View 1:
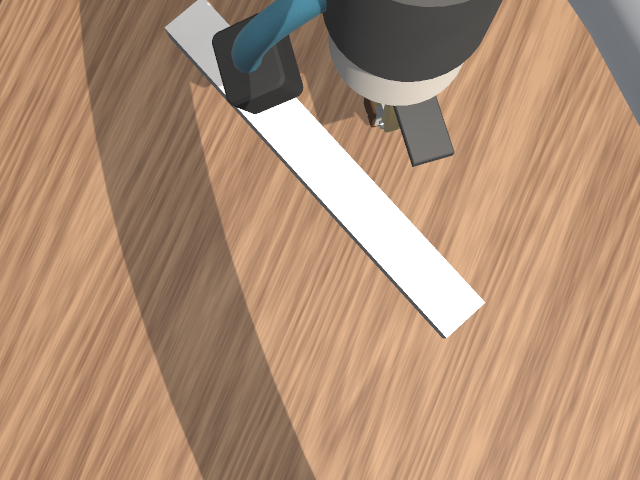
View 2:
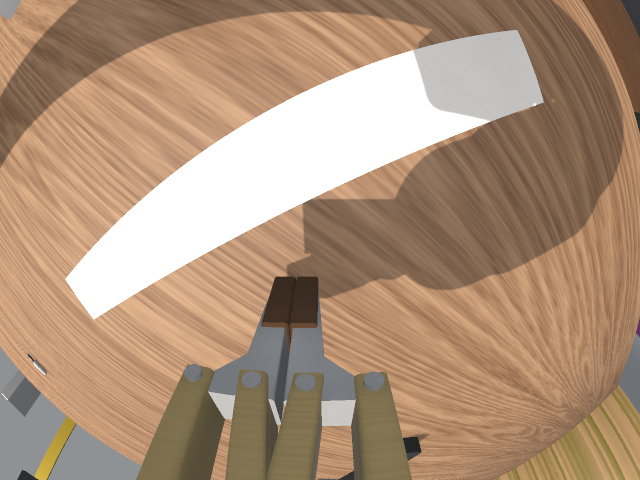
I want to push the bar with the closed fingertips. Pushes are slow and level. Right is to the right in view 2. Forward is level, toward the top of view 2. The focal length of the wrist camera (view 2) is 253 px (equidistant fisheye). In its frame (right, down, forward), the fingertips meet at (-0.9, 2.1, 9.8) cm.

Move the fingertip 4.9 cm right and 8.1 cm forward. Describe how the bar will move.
It slides, and turns counterclockwise by about 10° (seen from above).
